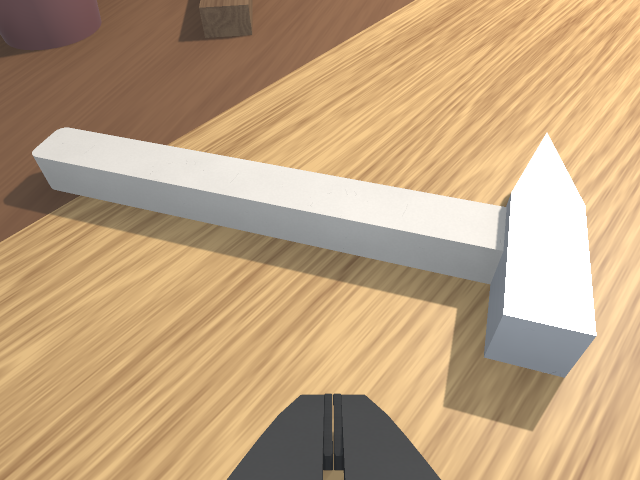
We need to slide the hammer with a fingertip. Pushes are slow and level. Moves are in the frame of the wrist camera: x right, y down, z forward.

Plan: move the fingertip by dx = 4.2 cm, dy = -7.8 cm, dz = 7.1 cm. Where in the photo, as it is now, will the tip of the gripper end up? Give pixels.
[430, 150]

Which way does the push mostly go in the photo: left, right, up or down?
up

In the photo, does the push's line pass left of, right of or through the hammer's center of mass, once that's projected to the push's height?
Left of it

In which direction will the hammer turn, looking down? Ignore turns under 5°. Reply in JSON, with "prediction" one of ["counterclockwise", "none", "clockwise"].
{"prediction": "clockwise"}
